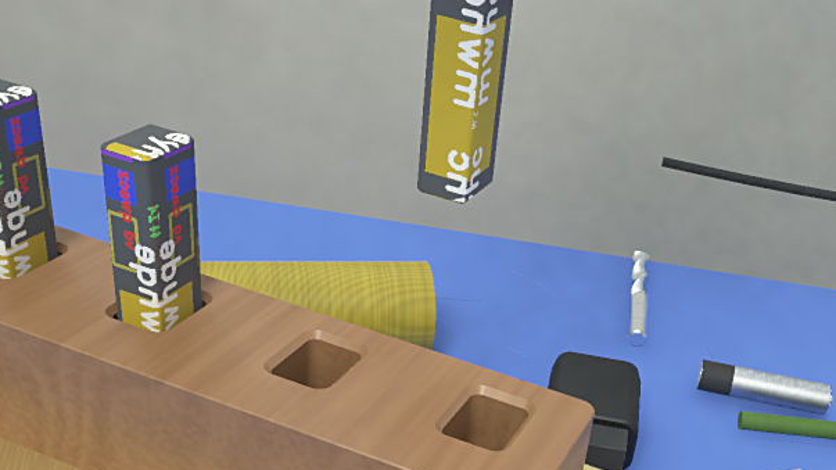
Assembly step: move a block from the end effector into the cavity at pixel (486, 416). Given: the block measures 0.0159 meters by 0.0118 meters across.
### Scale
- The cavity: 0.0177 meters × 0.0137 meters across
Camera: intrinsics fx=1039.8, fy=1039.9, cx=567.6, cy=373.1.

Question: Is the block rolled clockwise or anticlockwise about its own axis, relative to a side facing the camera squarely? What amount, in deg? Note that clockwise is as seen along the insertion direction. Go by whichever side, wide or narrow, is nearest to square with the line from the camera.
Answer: clockwise, 23.3°

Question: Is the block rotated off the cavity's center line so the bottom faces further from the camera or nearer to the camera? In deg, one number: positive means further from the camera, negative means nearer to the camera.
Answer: 0.0

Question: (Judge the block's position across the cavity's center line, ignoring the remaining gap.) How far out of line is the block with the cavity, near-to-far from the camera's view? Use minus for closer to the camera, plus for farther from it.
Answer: +36.7 mm

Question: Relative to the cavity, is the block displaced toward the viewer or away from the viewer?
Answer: Away from the viewer
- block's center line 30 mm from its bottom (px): (468, 51)
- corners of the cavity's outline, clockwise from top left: (474, 386), (532, 405), (499, 449), (438, 427)
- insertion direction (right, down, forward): [-0.15, 0.83, 0.54]
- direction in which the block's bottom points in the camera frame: [-0.15, 0.83, 0.54]
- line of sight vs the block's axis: 66.6°
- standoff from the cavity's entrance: 34.7 mm
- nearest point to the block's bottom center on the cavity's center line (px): (505, 270)
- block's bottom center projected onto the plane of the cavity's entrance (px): (442, 321)
